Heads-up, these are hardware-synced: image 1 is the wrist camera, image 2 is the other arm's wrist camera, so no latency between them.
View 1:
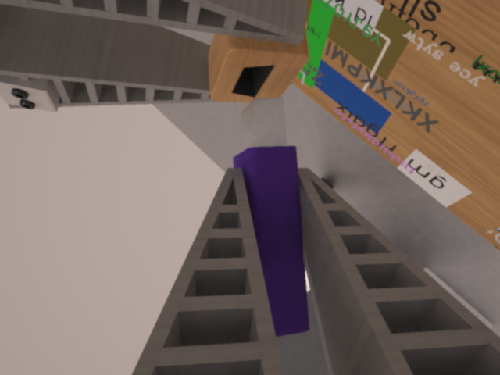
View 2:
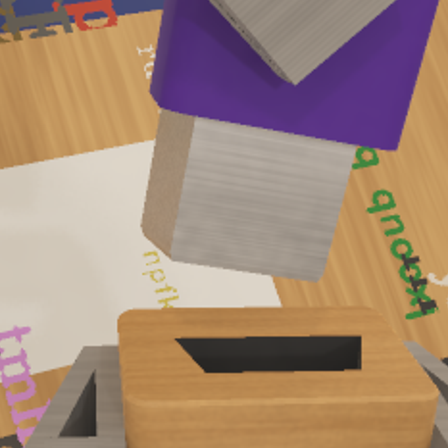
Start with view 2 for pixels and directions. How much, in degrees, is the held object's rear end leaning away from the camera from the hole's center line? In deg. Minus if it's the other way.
3

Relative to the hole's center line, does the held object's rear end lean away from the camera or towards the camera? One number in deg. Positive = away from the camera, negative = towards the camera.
3

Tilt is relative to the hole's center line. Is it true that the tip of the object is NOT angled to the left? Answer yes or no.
no

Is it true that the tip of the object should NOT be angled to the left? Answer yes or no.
yes

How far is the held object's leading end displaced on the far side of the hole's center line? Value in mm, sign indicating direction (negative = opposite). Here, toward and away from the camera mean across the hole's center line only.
-0.5

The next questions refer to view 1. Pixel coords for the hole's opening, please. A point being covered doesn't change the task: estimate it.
x=250, y=81

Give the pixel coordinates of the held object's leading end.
x=259, y=106

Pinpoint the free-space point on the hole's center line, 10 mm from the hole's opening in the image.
x=253, y=111

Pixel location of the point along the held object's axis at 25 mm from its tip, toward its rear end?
x=265, y=190

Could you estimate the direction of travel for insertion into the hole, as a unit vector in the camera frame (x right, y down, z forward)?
[-0.09, -0.97, 0.21]

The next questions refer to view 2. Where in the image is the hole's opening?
x=275, y=353

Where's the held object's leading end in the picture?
x=238, y=260

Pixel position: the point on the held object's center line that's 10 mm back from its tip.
x=260, y=160

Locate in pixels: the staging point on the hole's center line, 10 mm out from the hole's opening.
x=283, y=262

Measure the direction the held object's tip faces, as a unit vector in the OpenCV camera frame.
[-0.19, 0.90, 0.40]

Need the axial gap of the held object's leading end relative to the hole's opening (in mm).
10.2

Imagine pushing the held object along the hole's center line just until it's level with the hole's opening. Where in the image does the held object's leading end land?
x=233, y=352

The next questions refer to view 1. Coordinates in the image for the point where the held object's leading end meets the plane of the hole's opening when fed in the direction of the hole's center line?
x=256, y=74
